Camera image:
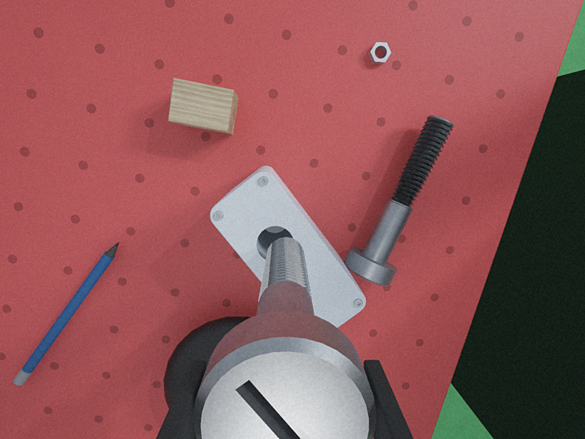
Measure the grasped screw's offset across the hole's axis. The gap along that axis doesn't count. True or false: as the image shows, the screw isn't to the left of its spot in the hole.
True
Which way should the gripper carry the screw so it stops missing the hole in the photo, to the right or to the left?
It should carry it to the left.
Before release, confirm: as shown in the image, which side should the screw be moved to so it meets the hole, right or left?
Left
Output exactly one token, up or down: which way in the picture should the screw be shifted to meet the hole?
up
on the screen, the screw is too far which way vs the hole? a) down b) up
a
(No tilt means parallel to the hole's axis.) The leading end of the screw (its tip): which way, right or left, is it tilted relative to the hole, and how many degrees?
Right, 2°
